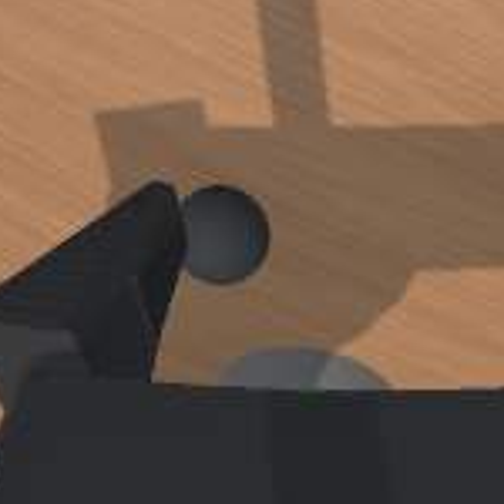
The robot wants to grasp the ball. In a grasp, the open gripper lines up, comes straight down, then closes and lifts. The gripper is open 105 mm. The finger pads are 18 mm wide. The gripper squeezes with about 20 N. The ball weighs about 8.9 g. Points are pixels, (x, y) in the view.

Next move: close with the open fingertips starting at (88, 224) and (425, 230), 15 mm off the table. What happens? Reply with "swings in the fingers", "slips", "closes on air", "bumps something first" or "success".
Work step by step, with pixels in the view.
Way in: clear.
The fingers overlap it by 15 mm from their tips.
Width at the pads: 29 mm
Once gripped, the pads press on it head-on.
Weight: about 8.9 g
Center of mass: (220, 235), 2 mm horizontally from the middle of where it's gripped
The pads can hold that.
Answer: success
